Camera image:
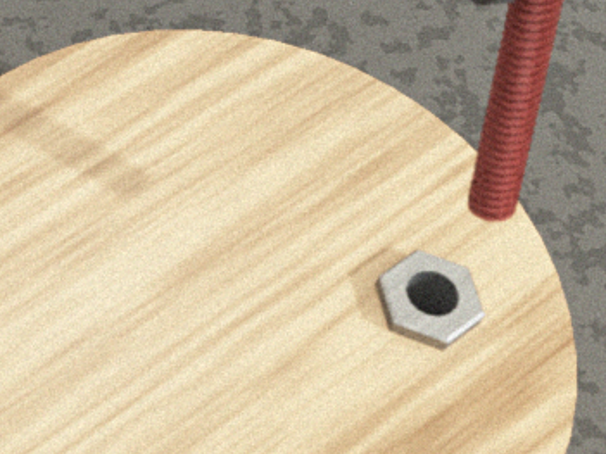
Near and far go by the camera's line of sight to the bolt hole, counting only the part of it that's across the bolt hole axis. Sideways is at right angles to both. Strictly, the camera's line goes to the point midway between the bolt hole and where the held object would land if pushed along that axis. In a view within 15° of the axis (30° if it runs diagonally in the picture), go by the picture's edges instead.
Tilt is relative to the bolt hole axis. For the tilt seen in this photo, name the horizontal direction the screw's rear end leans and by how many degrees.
Left, 11.9°

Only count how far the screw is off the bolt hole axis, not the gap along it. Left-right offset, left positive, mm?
-1 mm

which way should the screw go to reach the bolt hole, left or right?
left

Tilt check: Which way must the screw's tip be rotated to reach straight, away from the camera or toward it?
The tip must be rotated 11.5° away from the camera.

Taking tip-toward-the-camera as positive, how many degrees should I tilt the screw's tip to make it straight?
-11.5 degrees

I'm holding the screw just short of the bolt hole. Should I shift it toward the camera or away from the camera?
I should shift it away from the camera.

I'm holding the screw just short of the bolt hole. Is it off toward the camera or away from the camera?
It's off toward the camera.

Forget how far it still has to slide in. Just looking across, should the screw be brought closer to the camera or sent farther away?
farther away
